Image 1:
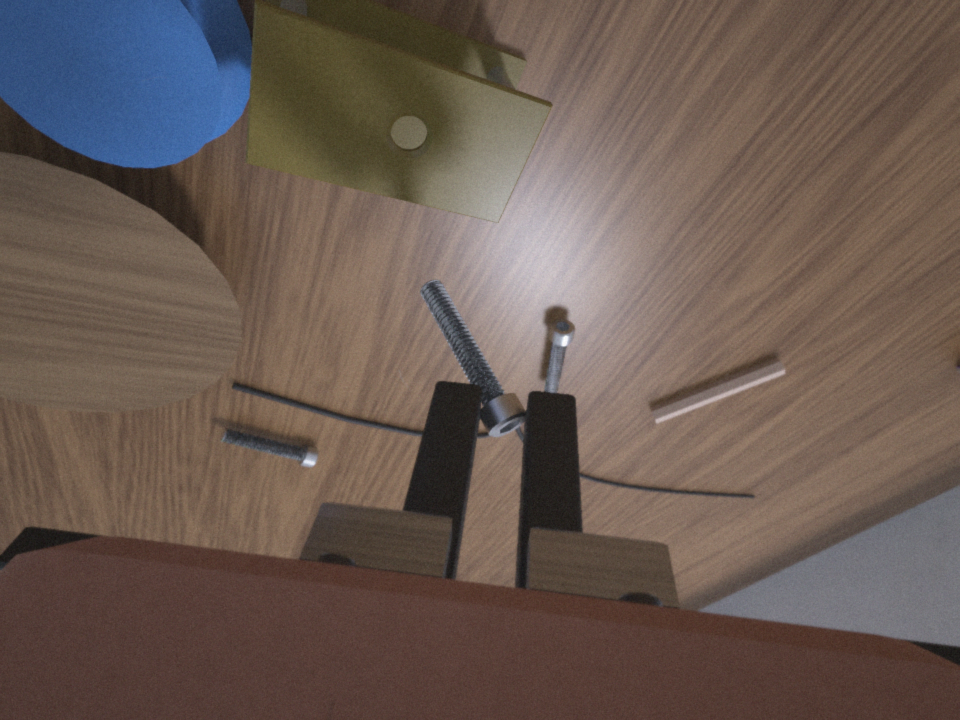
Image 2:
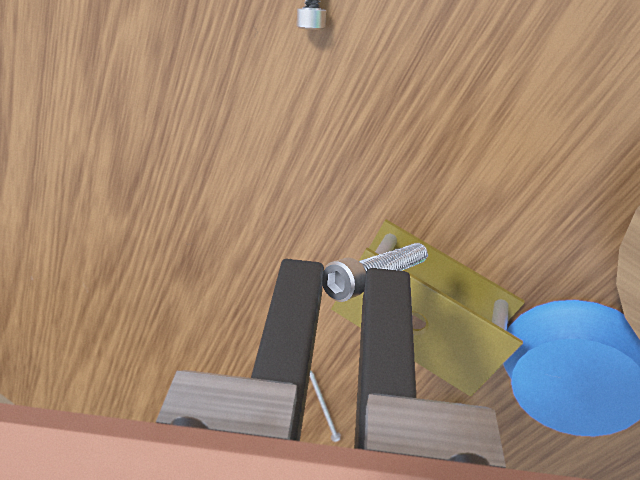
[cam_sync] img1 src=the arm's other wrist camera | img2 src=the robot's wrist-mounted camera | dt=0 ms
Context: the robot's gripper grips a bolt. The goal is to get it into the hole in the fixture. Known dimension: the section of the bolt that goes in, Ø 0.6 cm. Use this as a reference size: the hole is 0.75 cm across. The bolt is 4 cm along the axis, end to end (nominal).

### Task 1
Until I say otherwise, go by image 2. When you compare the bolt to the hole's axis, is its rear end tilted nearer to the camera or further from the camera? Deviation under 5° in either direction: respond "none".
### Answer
nearer
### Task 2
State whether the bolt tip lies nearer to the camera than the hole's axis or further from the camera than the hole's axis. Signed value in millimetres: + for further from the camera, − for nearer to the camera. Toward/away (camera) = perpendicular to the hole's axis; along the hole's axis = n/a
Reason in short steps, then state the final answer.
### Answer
Image 2: tip at [418, 252], hole at [414, 323]
Image 1: tip at [430, 287], hole at [409, 136]
Let g be the gap along the axis, d the offset away from image 2's camera, and s the offset to the right in image 2
s ≈ -6.7 mm
In image 2 it looks -19.3 mm out along the axis: 0.6 g + 0.8 d + 0.03 s = -19.3
In image 1 it looks 33.7 mm out along the axis: 0.44 g - 0.87 d - 0.22 s = 33.7
Solving: g = 10.5 mm, d = -31.7 mm
Answer: -31.7
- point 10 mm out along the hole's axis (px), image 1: [413, 160]
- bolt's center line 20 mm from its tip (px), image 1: [467, 352]
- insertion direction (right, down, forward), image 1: [-0.17, -0.75, 0.64]
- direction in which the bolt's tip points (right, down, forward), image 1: [-0.45, -0.80, 0.40]
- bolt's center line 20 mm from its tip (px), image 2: [382, 265]
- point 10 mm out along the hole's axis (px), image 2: [407, 341]
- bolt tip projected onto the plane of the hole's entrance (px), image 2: [425, 237]
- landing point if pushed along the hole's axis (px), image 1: [426, 260]
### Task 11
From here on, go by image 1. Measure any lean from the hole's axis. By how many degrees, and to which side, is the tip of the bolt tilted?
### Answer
17° to the left
